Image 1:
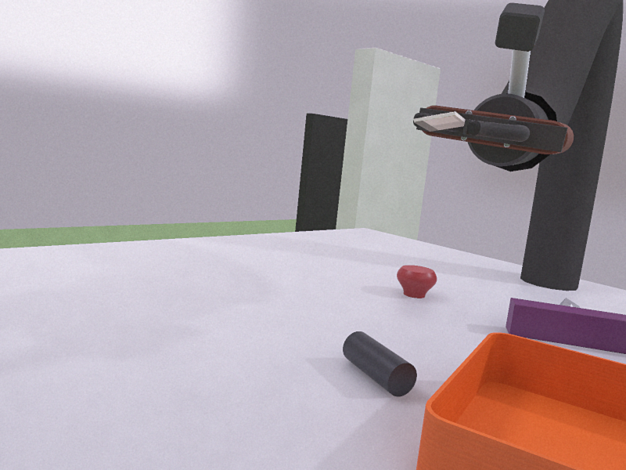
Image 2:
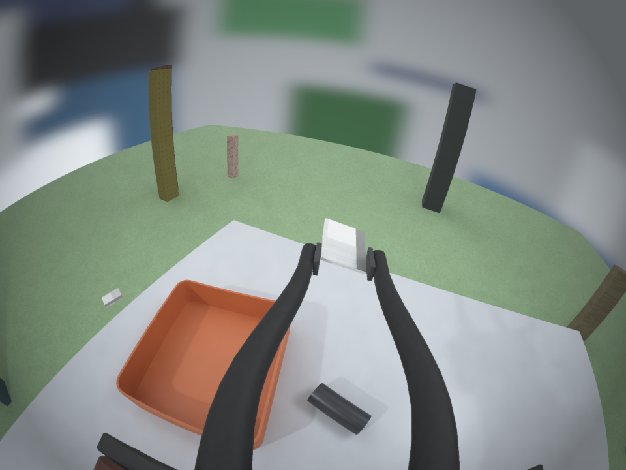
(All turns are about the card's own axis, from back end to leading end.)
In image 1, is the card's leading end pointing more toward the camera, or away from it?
Toward

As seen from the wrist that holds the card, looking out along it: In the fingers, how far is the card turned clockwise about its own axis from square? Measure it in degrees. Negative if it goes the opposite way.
17

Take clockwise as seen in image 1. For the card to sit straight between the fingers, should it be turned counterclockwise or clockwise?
Clockwise
